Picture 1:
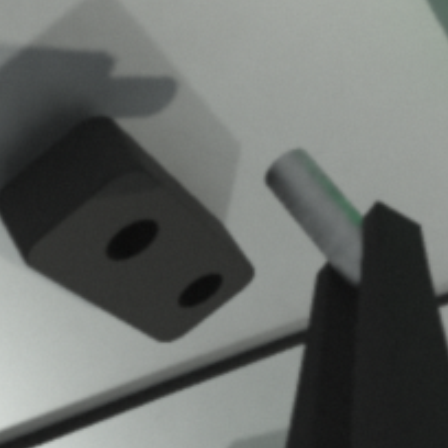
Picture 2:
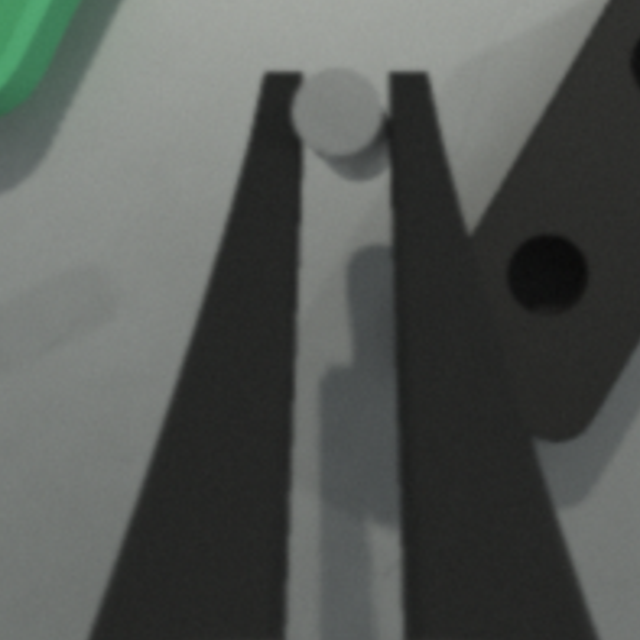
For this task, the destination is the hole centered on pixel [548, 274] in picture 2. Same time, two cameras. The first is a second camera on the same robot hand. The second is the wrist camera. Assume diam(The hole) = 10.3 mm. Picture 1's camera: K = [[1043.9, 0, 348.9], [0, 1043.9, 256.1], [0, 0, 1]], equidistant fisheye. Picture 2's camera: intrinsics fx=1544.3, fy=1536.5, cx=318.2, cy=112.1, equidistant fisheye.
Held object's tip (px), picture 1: (286, 168)
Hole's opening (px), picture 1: (132, 240)
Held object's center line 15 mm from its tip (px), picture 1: (338, 230)
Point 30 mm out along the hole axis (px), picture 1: (222, 377)
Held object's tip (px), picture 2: (359, 145)
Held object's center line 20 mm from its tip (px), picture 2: (347, 127)
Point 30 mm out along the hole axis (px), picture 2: (578, 269)
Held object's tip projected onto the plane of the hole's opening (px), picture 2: (360, 151)
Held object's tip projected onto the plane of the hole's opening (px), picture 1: (265, 140)
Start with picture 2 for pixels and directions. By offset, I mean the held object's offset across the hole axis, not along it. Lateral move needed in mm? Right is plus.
23 mm
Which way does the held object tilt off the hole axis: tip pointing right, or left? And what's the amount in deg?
3 degrees right
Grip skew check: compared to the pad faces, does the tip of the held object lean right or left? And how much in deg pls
4 degrees right
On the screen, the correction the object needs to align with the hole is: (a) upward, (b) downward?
(b) downward
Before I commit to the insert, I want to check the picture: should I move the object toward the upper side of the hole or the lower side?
Move it toward the lower side in the picture.
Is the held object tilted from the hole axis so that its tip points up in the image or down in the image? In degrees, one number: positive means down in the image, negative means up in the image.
0
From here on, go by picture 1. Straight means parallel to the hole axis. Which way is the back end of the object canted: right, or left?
It's canted right.
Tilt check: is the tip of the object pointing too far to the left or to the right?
left
